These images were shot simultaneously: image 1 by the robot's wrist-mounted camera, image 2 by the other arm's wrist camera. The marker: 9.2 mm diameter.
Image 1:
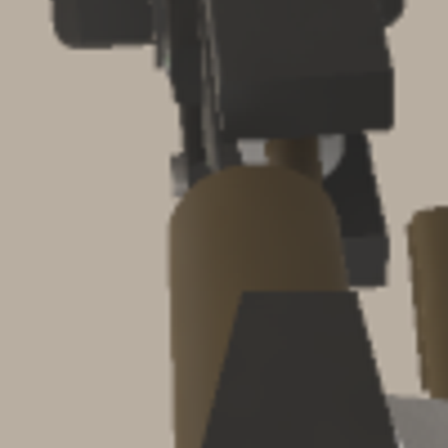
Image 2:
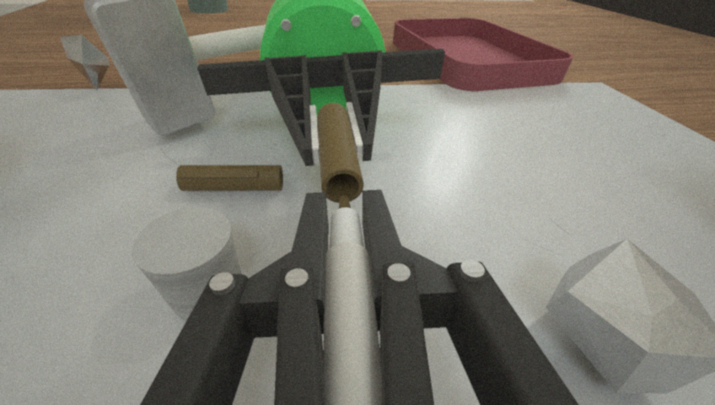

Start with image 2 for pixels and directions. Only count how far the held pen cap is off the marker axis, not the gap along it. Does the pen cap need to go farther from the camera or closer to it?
Farther from the camera, by 4.1 mm.

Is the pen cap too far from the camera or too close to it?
Too close to the camera, by 4.1 mm.

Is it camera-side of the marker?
Yes.

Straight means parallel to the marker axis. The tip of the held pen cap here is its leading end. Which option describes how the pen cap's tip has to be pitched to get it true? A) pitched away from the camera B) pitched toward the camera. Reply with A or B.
B

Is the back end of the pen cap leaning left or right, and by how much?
Left, 3°

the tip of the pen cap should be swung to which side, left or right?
left

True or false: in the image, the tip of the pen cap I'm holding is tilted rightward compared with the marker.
True
